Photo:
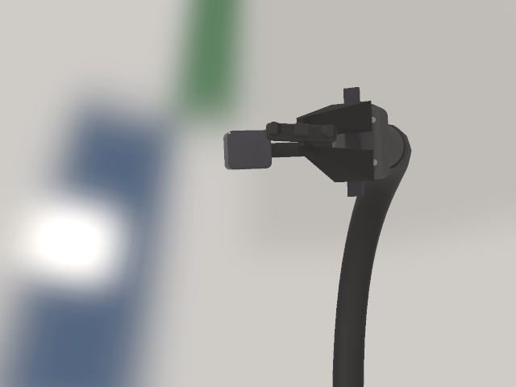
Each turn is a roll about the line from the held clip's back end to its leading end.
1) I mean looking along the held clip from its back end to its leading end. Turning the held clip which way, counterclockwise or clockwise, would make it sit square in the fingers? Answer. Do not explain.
clockwise

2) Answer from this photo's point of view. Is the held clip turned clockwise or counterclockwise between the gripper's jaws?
clockwise

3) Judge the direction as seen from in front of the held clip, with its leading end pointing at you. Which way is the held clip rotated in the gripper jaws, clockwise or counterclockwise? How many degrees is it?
6° clockwise
